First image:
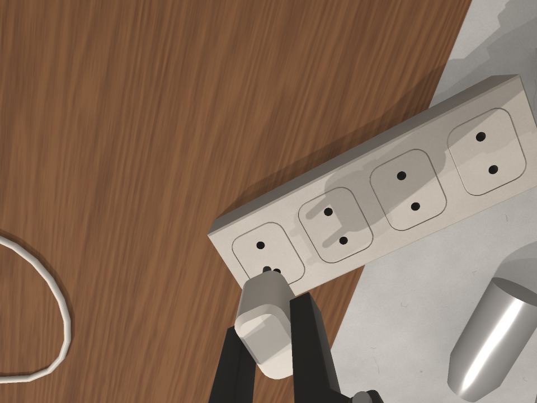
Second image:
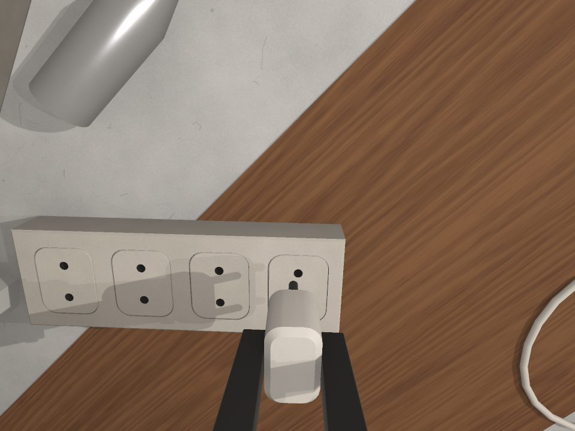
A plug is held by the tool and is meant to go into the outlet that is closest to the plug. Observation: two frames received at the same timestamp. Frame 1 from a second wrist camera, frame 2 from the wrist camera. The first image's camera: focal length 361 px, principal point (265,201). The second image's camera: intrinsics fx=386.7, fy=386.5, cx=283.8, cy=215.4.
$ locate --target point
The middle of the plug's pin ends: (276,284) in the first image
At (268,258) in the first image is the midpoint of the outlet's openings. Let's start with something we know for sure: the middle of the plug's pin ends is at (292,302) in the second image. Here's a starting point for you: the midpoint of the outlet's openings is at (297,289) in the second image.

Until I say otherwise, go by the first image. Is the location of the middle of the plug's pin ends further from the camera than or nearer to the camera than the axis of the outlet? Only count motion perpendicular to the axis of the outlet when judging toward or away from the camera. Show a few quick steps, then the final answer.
The first image: tip at (276,284), outlet at (268,258)
The second image: tip at (292,302), outlet at (297,289)
Let g be the gap along the axis, d the offset away from the first image's camera, and s the offset to the right in the first image
s ≈ 4.6 mm
In the first image it looks 12.6 mm out along the axis: 0.45 g + 0.89 d - 0.02 s = 12.6
In the second image it looks 6.0 mm out along the axis: 0.47 g - 0.75 d - 0.46 s = 6.0
Solving: g = 22.2 mm, d = 3.1 mm
Answer: Further
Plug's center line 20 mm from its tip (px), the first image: (274,306)
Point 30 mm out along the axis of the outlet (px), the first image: (266,286)
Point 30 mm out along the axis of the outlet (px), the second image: (297,321)
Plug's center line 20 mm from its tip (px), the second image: (292,326)
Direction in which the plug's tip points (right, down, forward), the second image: [0.02, -0.32, 0.95]
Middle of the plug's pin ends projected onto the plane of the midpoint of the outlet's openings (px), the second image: (293,280)
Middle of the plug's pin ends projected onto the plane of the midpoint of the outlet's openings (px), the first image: (276,264)
